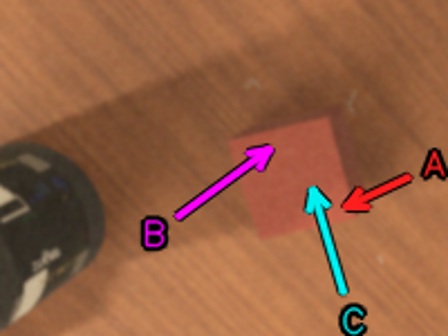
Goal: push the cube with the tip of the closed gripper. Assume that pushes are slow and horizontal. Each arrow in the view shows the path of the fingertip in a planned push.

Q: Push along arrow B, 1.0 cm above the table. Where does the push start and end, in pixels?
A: From [178, 216] to [268, 149]

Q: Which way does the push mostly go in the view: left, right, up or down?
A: right

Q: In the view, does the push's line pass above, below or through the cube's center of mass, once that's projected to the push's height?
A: Above it

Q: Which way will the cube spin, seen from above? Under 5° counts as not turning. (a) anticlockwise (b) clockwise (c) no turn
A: b
